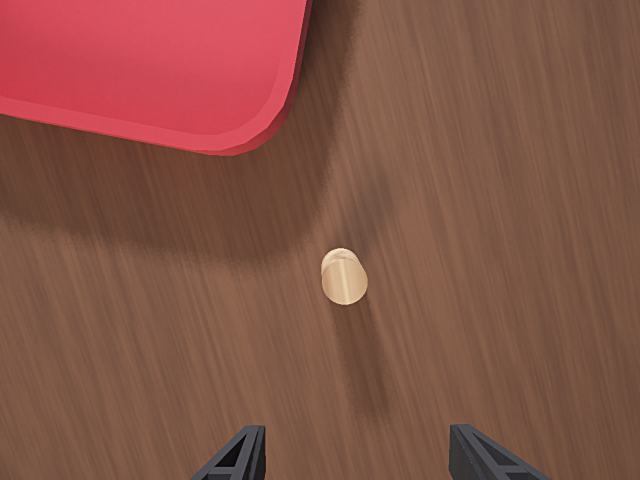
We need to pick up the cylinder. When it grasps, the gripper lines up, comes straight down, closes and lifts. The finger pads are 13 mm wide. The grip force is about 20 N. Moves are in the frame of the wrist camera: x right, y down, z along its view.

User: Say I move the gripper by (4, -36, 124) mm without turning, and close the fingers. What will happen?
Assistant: It's held firmly, and lifts cleanly.

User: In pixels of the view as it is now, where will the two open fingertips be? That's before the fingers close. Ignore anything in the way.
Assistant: (301, 272) and (389, 272)

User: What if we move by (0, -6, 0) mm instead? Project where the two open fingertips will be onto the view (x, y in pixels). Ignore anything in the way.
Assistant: (265, 425) and (448, 425)

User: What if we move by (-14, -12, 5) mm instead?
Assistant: (215, 393) and (390, 393)

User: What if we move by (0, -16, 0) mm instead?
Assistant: (265, 384) and (448, 383)

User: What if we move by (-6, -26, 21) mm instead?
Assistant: (255, 331) and (410, 330)

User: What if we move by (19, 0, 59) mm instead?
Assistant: (333, 377) and (453, 376)

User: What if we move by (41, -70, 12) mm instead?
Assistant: (415, 181) and (580, 180)

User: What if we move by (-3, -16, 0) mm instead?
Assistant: (255, 386) and (438, 386)
